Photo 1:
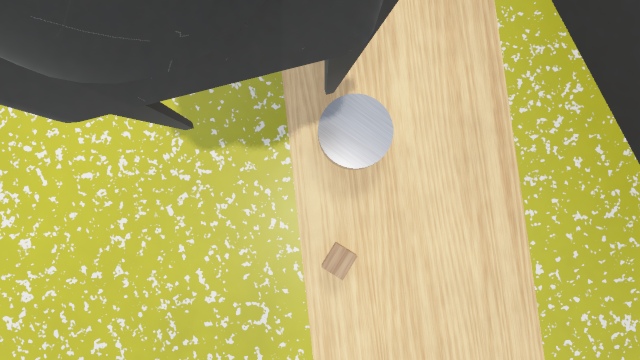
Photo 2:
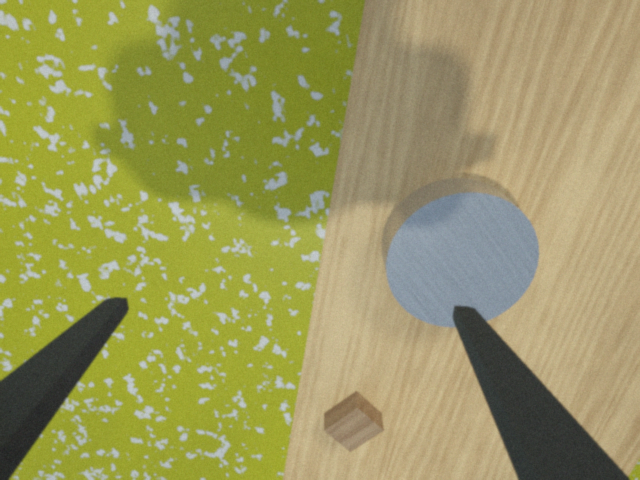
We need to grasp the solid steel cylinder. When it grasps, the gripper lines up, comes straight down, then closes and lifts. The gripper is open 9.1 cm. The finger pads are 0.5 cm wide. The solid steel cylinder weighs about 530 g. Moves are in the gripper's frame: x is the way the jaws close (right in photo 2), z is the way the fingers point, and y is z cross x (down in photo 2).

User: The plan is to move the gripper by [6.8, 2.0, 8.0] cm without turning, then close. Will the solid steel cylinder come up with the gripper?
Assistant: Yes.

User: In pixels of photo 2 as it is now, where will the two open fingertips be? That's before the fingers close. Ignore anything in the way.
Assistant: [353, 251] and [554, 256]

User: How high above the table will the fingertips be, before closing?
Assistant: 0.9 cm
